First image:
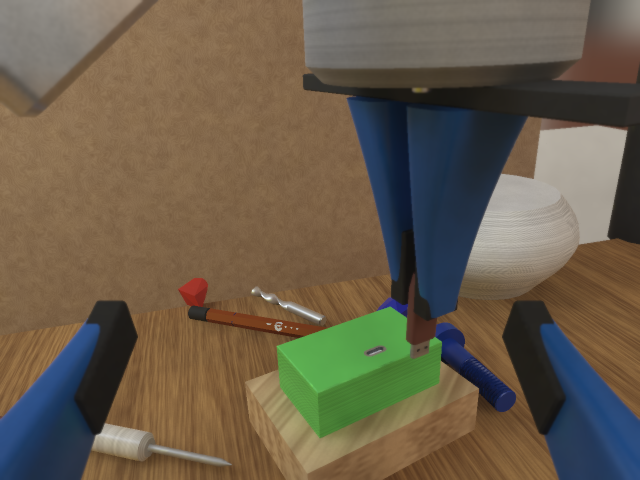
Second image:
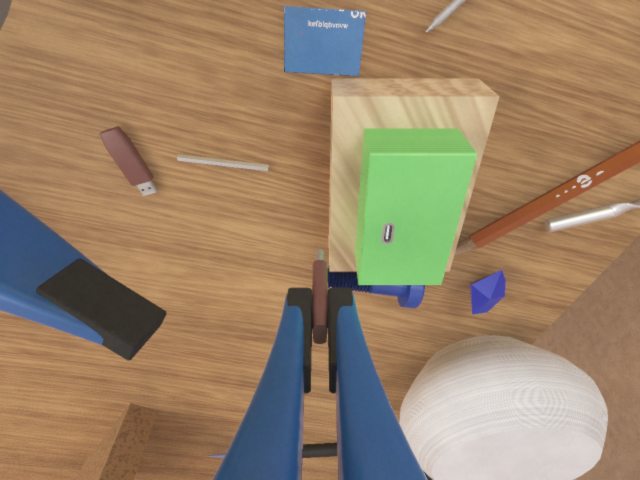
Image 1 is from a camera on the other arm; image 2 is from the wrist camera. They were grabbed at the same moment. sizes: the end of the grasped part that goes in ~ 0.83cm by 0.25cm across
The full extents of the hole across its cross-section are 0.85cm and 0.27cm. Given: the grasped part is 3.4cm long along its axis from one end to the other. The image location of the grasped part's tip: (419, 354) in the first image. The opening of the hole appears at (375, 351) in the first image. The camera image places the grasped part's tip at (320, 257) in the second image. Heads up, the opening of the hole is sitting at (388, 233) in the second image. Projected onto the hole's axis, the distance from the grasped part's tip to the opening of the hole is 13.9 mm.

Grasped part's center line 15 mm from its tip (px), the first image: (422, 319)
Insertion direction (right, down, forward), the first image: [0.04, 0.93, 0.38]
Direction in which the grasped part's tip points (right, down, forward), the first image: [0.01, 0.93, 0.36]
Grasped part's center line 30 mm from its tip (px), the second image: (319, 324)
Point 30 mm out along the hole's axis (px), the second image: (400, 288)
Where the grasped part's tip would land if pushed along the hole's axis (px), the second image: (320, 234)
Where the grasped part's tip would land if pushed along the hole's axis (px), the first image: (417, 385)

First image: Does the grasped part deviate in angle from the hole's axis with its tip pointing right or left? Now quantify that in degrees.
Left, 1 degree

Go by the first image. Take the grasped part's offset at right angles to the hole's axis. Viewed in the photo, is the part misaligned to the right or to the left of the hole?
Right

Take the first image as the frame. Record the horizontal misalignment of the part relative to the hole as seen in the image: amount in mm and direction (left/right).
17.2 mm right

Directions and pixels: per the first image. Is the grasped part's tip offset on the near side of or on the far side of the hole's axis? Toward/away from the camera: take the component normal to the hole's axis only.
Near side

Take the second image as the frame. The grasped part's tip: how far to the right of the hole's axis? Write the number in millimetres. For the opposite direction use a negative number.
-26.5
